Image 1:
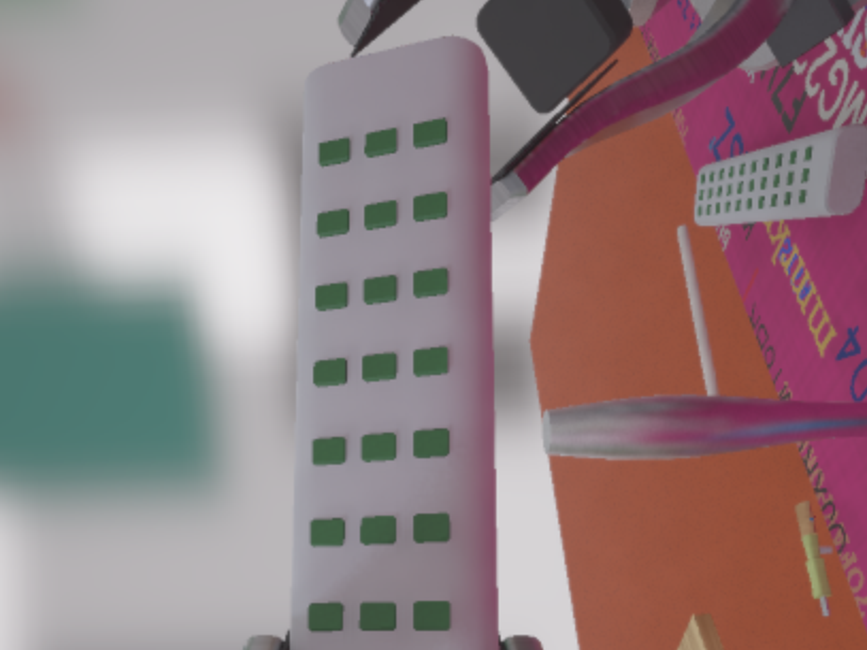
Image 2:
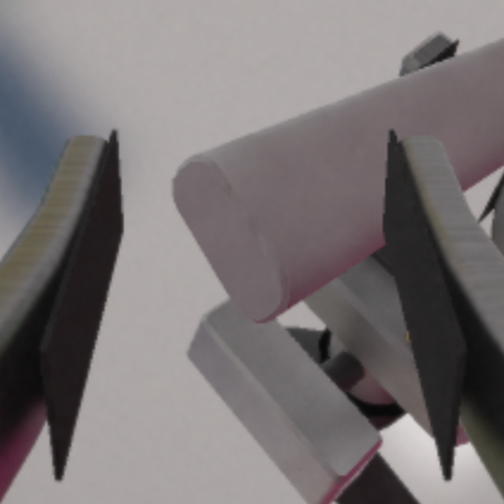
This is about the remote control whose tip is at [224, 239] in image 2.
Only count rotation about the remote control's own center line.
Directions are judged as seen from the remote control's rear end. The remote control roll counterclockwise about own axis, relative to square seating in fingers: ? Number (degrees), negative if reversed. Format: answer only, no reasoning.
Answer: 16
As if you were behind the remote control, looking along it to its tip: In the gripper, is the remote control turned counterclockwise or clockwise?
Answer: Counterclockwise
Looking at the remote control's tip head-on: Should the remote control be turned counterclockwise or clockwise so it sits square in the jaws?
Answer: Counterclockwise
